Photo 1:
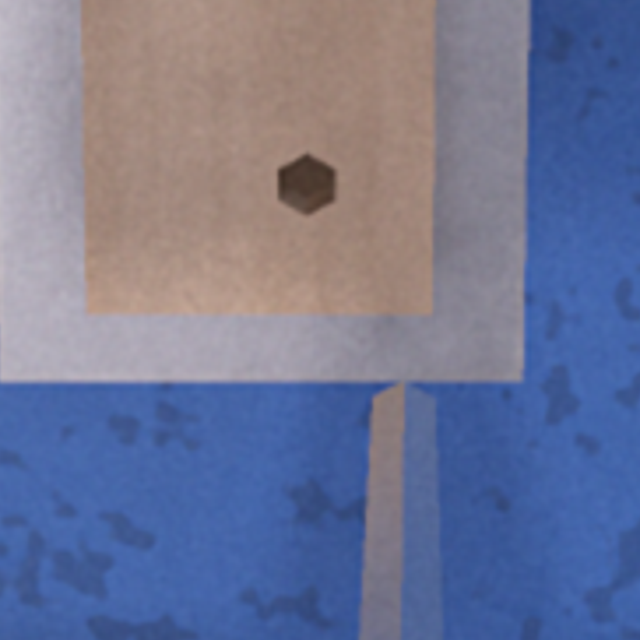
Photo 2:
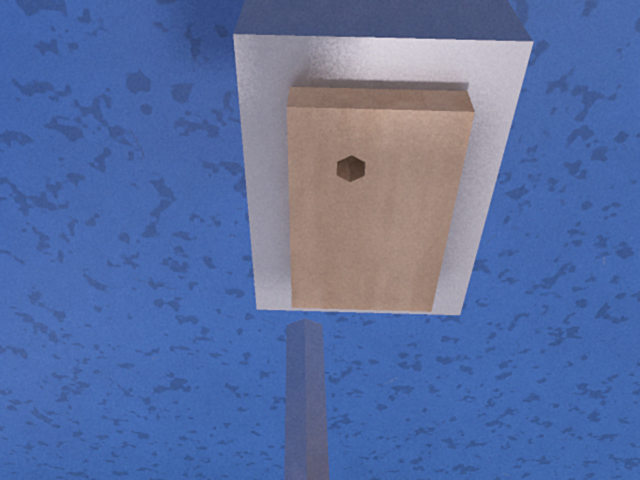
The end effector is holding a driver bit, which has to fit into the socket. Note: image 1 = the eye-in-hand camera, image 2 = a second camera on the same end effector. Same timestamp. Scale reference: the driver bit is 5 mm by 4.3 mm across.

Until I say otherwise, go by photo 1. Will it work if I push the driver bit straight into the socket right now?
No. Tilt the driver bit's rear end 3.0° to the right and 2.5° further from the camera, pivoting on its tip. Move the driver bit 6.2 mm to the left and 5.0 mm nearer to the camera. Then guide it straight in.
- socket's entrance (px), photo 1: (307, 184)
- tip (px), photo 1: (403, 413)
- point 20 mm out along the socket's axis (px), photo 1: (308, 256)
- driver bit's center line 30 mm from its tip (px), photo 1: (401, 608)
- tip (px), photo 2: (304, 329)
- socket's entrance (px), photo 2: (350, 168)
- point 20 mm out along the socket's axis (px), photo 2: (353, 243)
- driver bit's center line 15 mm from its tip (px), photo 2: (306, 447)
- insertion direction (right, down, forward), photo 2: [0.02, -0.66, 0.75]
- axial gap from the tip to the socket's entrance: 40.7 mm
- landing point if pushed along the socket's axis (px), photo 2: (314, 146)
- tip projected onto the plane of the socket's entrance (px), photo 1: (380, 233)
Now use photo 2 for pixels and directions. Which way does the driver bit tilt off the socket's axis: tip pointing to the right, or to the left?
left
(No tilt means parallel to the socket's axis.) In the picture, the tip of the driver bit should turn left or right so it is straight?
right
